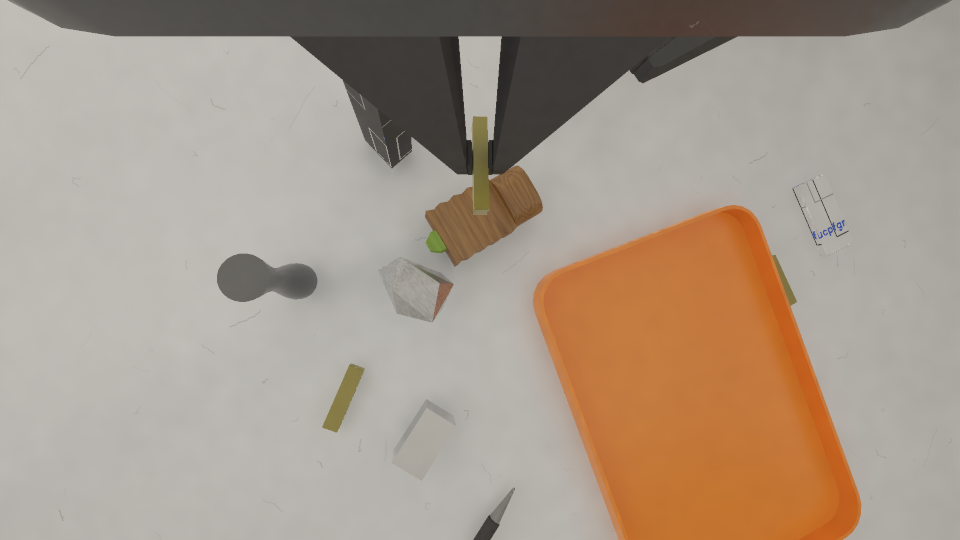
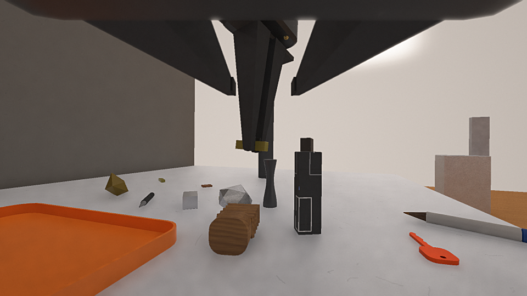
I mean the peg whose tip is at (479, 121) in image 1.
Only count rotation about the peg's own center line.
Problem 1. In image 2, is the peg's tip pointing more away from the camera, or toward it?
toward
